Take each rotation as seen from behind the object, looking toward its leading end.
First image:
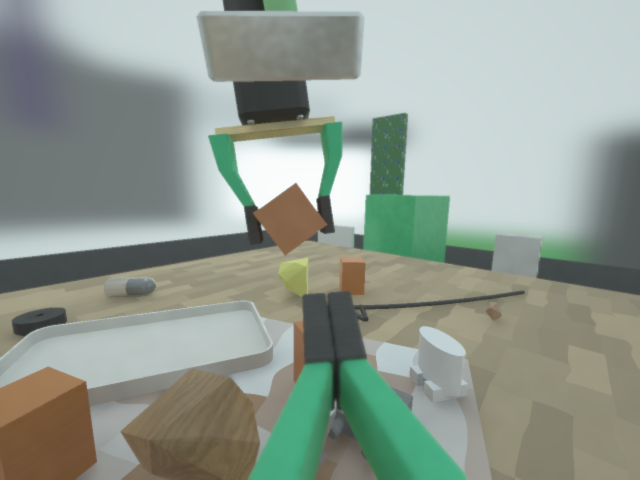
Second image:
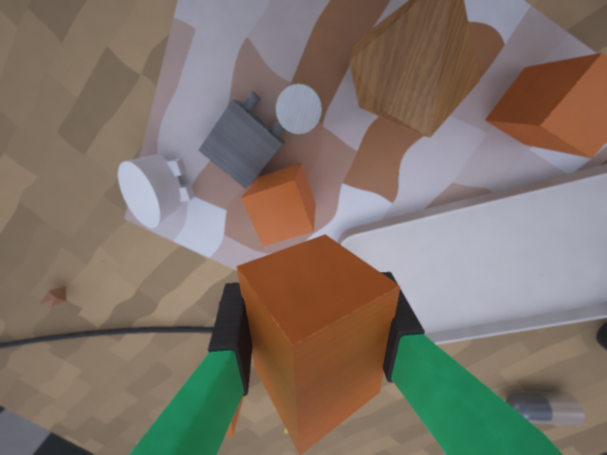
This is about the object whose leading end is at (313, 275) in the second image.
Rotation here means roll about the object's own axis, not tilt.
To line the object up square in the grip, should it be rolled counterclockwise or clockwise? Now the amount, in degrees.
28.2 degrees counterclockwise
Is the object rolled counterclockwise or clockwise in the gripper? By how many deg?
28.2 degrees clockwise
